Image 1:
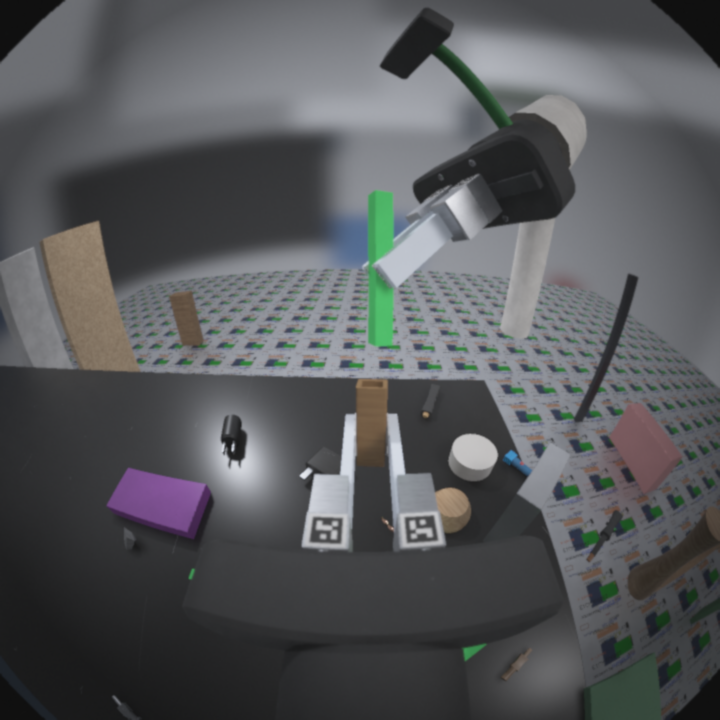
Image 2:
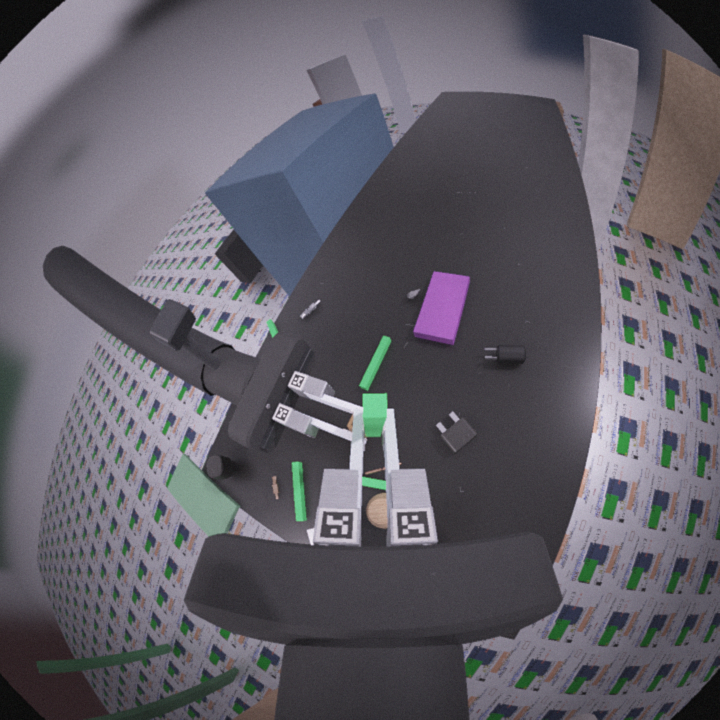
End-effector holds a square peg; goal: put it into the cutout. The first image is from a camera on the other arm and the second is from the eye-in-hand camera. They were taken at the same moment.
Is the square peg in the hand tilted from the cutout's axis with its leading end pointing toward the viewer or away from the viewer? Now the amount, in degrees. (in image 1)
away, 1°
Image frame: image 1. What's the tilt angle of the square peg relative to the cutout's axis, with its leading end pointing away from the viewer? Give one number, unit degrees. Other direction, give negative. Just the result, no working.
1
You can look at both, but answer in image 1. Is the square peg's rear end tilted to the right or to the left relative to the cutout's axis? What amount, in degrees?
0°
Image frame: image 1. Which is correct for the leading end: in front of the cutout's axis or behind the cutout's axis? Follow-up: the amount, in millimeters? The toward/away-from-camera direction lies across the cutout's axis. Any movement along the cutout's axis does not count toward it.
behind, 12 mm
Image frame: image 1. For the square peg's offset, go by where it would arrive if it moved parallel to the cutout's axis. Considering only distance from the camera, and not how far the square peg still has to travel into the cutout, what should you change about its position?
Move it closer to the camera
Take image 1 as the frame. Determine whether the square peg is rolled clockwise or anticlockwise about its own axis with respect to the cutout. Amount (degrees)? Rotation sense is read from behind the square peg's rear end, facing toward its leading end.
anticlockwise, 26°
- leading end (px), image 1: (380, 344)
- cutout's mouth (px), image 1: (372, 383)
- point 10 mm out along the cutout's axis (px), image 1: (372, 365)
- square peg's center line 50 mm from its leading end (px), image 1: (380, 256)
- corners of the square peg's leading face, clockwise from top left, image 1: (368, 343), (384, 342), (392, 345), (375, 346)
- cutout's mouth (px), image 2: (360, 421)
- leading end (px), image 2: (372, 429)
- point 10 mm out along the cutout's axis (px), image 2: (360, 419)
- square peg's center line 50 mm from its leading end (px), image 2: (373, 418)
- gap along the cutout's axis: 20 mm
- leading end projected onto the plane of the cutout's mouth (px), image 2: (372, 432)
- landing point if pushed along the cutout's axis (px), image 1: (379, 377)
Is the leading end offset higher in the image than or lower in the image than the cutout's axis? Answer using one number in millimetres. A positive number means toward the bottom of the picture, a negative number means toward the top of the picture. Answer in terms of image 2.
9
